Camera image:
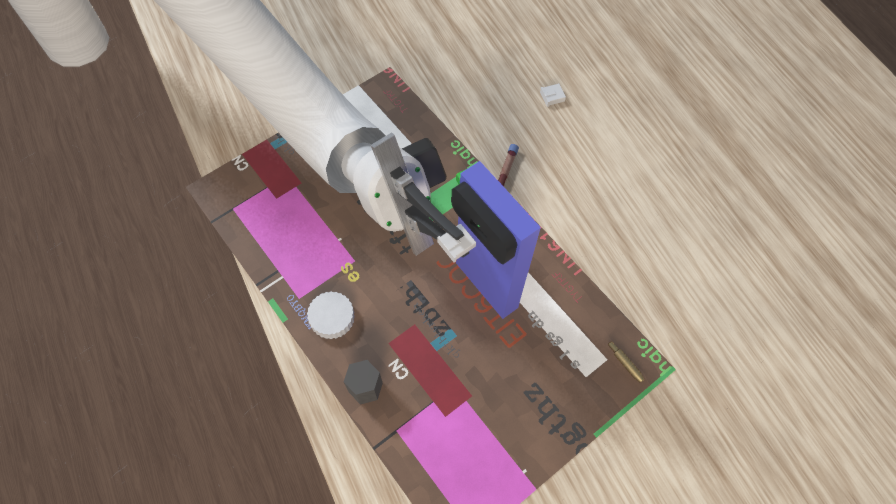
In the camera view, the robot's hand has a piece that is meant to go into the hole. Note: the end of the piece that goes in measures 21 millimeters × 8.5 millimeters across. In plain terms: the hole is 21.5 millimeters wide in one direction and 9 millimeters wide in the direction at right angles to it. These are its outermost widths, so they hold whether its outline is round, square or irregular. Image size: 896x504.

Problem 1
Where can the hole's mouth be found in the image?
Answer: (478, 230)
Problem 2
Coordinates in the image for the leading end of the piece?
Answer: (468, 235)
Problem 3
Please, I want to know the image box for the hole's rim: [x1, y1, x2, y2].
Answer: [470, 218, 486, 241]
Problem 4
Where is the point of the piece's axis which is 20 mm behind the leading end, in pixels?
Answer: (448, 248)
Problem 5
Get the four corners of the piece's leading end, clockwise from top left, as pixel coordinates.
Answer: (460, 223), (476, 242), (475, 246), (460, 227)
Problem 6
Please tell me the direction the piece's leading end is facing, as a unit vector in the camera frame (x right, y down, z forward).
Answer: [0.80, -0.54, 0.26]
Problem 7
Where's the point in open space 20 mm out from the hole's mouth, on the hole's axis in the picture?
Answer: (458, 243)
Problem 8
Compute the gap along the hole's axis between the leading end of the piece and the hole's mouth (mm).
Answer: 10.5 mm
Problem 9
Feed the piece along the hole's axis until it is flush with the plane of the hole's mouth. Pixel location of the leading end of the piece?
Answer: (478, 228)
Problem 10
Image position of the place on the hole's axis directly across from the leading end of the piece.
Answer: (468, 236)
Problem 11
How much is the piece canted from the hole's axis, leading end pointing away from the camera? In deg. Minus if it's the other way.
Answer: 0
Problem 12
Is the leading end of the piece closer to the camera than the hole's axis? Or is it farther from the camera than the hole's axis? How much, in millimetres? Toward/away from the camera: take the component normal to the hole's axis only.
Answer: Can't tell exactly from this view: somewhere between 5.0 mm closer and 7.0 mm farther. I'd look again from closer, or from another side.
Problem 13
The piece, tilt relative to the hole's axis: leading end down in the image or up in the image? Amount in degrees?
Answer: 0°
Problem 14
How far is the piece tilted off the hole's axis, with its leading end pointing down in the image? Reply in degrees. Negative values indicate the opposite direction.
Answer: 0
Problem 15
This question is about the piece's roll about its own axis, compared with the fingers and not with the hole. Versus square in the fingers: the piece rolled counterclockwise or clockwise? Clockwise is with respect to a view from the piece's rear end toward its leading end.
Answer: Clockwise
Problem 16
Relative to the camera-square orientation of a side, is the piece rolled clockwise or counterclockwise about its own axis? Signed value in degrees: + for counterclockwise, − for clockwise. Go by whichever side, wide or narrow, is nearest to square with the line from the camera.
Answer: 19
